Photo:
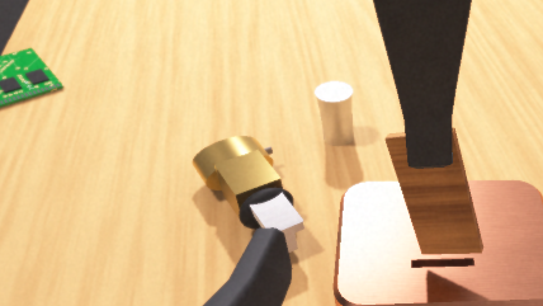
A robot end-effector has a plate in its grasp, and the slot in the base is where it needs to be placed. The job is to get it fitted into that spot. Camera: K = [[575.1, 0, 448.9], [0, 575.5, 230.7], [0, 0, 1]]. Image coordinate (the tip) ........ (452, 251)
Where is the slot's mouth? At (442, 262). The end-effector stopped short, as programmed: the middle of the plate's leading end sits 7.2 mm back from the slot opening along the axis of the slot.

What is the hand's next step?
Tilt the plate's rear end 16° to the right and 8° nearer to the camera, pivoting on its tip. Roll it 17° anticlockwise, as seen from its rear end. Move the plate 3.1 mm to the left and 1.0 mm further from the camera. Then slide it straight in.

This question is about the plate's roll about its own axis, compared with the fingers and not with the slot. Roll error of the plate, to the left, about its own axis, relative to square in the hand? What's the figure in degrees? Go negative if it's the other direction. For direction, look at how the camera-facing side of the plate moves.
16

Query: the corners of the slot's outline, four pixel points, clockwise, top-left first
(411, 259), (473, 258), (474, 265), (411, 267)

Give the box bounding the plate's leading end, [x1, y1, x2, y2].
[421, 247, 483, 255]

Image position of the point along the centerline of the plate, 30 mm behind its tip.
(431, 178)

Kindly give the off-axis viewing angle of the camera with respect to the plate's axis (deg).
53°

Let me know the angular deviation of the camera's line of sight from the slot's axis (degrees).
42°

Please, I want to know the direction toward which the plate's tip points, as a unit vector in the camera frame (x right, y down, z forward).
[0.22, 0.79, 0.57]

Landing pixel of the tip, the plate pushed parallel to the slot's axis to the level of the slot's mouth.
(451, 265)

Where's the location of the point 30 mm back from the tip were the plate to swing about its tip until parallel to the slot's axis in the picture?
(457, 184)

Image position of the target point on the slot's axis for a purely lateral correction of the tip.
(443, 248)
